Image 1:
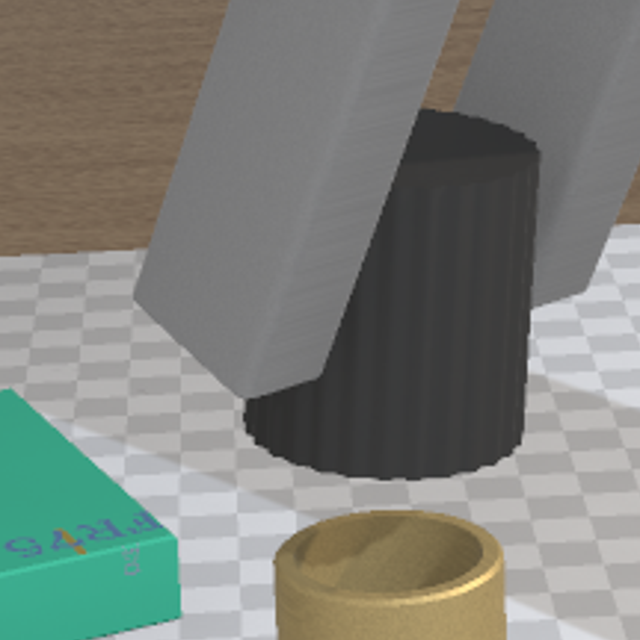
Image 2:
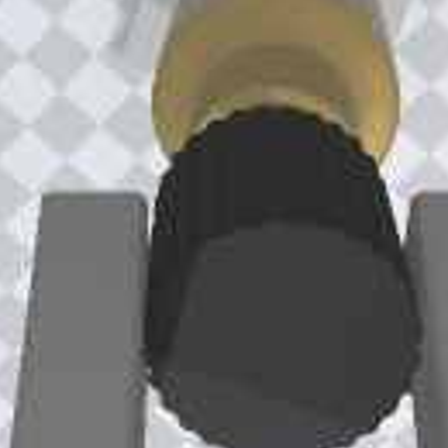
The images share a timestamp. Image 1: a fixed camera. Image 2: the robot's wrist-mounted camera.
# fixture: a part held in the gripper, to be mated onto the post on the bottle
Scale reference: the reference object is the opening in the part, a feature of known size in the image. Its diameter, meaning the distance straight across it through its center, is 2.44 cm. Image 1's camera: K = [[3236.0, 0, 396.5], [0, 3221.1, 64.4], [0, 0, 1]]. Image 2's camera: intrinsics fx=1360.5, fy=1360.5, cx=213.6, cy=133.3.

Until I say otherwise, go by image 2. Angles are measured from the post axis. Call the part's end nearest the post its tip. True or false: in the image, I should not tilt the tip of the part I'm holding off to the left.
True
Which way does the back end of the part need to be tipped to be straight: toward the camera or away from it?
The back end needs to be tipped toward the camera.
